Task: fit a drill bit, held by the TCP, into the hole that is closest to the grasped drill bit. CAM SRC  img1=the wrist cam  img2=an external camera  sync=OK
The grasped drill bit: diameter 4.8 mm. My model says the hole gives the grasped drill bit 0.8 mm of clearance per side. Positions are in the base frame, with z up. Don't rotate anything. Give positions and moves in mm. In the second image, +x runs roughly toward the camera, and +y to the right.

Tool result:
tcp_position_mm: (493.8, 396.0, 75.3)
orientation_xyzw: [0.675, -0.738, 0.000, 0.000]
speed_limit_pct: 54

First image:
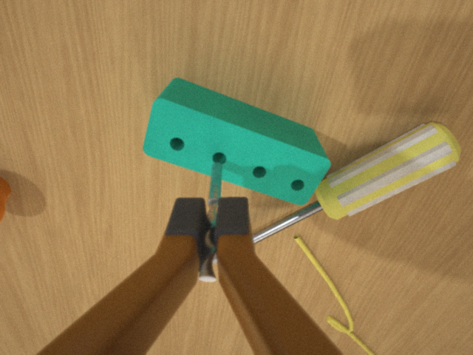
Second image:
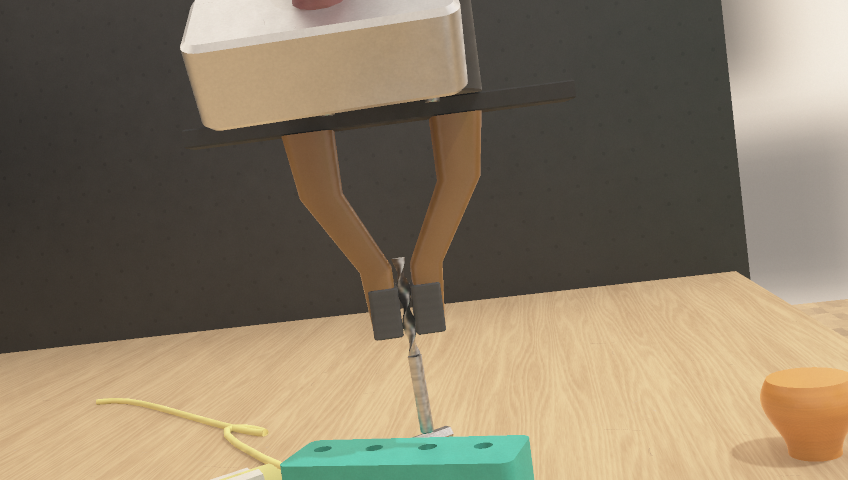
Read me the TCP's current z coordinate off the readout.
75.3

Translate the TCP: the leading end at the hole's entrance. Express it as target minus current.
(1.4, -0.8, -4.7)
